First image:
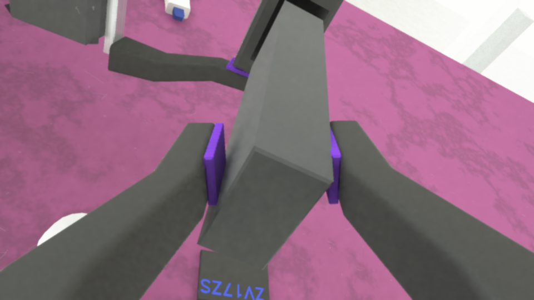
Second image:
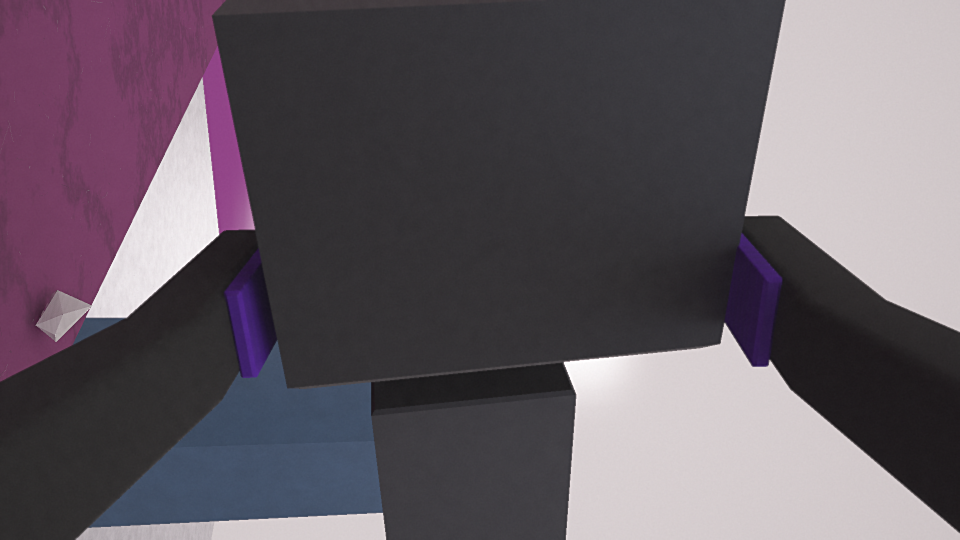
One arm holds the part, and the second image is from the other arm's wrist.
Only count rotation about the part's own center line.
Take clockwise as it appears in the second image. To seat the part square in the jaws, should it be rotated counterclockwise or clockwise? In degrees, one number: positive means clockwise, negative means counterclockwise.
27
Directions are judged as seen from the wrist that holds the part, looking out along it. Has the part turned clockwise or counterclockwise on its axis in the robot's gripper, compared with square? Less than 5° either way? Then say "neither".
clockwise
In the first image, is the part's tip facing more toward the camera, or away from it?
away
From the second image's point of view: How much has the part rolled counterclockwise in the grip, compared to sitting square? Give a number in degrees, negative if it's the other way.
27
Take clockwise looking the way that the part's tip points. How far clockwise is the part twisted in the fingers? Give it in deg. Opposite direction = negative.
27
